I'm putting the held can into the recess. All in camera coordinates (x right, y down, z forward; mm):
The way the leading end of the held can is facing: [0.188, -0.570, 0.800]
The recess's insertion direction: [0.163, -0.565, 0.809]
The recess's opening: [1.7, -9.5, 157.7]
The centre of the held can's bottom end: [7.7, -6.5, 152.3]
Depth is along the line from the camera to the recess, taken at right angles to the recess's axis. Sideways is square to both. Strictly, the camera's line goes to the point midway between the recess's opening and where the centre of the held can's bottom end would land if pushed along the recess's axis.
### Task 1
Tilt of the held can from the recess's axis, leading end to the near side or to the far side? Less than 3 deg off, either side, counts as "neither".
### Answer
neither
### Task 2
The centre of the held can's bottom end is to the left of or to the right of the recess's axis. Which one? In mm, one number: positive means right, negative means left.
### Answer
7
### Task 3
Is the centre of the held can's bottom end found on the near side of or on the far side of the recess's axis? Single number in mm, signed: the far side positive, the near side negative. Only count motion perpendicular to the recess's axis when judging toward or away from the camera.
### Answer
-2
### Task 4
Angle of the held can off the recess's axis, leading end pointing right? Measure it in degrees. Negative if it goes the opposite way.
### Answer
1
